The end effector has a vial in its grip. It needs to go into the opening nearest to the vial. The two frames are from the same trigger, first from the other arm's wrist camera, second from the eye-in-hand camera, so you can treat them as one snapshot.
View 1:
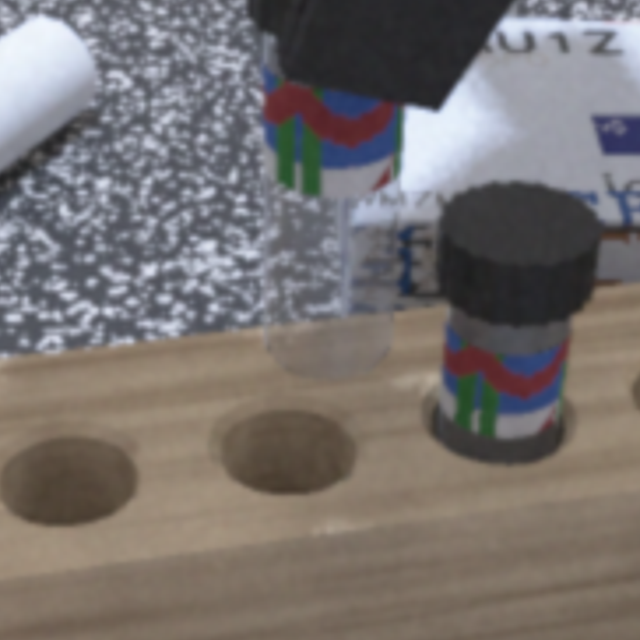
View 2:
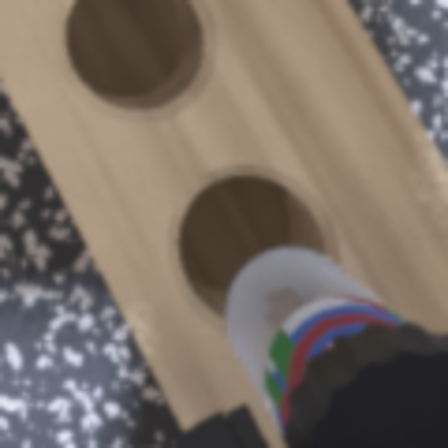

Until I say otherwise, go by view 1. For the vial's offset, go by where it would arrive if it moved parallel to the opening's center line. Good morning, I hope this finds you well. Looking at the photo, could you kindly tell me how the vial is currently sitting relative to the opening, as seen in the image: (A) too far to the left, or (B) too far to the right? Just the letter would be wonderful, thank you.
B
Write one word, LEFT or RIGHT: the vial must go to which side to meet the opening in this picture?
LEFT
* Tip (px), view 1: [327, 346]
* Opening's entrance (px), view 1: [288, 443]
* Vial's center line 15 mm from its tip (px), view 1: [331, 208]
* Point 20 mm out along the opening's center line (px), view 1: [290, 271]
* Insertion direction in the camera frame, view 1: [-0.01, 0.78, 0.63]
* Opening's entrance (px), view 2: [253, 253]
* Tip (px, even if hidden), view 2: [297, 321]
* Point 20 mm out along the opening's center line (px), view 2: [297, 301]
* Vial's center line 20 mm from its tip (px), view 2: [355, 390]
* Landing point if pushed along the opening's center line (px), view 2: [272, 292]
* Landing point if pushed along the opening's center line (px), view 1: [324, 440]
